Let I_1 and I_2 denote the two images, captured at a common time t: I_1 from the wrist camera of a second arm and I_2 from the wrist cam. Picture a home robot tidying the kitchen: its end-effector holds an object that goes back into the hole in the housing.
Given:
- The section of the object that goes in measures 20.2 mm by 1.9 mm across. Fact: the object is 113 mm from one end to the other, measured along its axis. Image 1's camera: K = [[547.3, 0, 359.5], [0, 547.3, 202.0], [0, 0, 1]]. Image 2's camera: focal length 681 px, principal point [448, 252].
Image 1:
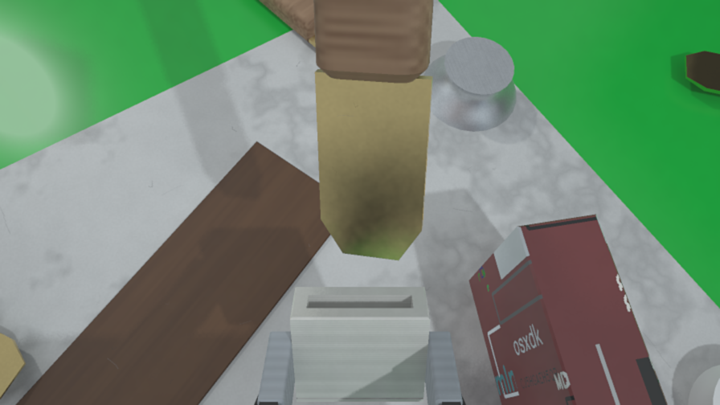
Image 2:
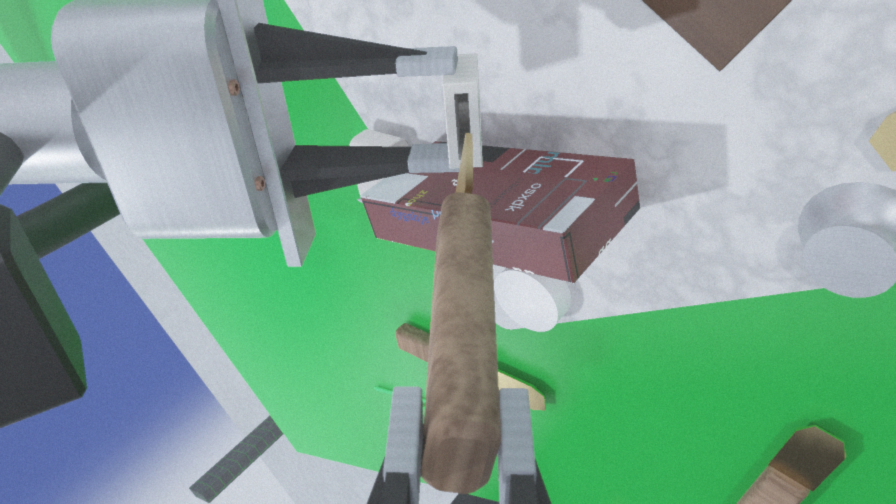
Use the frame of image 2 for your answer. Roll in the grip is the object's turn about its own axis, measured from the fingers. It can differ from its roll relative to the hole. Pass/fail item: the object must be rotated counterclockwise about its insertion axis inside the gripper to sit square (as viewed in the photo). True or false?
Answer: True
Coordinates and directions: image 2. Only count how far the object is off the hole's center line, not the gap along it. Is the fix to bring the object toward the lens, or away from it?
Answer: Toward the lens, 2.2 mm.
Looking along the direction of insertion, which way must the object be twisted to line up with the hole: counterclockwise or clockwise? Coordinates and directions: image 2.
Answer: counterclockwise
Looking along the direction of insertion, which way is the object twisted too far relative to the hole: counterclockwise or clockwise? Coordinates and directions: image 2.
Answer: clockwise
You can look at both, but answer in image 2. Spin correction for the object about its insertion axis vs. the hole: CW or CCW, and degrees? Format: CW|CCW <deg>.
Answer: CCW 12
